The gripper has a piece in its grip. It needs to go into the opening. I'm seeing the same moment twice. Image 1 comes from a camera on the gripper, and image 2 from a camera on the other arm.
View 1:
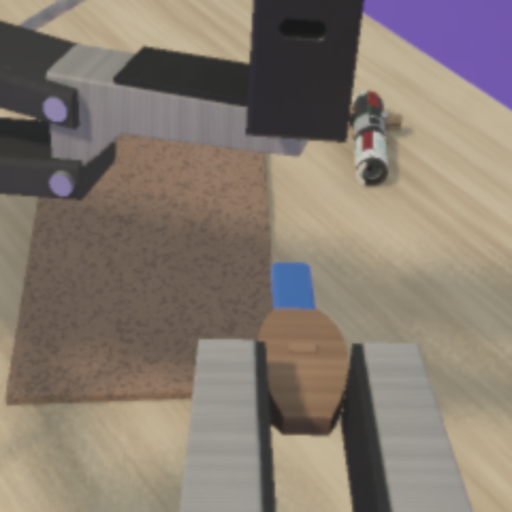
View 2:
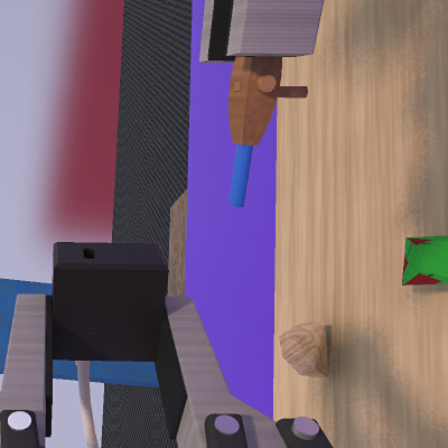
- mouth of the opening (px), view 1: [302, 30]
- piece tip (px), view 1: [290, 267]
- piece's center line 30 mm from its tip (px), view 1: [302, 389]
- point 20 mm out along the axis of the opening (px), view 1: [296, 88]
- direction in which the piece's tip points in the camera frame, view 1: [0.01, -0.67, 0.74]
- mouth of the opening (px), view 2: [89, 253]
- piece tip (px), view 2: [236, 204]
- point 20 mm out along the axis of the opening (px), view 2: [94, 168]
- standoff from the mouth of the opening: 1.2 cm
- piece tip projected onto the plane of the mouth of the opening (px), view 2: [227, 253]
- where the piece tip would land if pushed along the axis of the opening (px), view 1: [294, 228]
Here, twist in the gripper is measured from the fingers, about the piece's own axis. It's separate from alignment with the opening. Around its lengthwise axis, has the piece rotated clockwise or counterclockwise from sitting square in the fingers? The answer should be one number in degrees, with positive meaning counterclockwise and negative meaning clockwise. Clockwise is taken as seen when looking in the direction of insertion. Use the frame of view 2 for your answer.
0
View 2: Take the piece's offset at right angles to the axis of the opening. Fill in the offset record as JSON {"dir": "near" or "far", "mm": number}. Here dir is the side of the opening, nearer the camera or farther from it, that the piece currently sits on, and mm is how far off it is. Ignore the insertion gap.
{"dir": "far", "mm": 9}
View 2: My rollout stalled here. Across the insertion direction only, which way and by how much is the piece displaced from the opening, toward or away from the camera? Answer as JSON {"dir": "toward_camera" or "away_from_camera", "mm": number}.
{"dir": "away_from_camera", "mm": 9}
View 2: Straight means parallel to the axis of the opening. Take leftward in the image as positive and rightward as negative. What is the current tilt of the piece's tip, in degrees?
-2°
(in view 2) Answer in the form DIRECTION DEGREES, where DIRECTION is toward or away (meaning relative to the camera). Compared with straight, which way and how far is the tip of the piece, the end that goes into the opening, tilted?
toward 6
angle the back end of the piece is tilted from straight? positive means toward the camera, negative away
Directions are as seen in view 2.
-6°
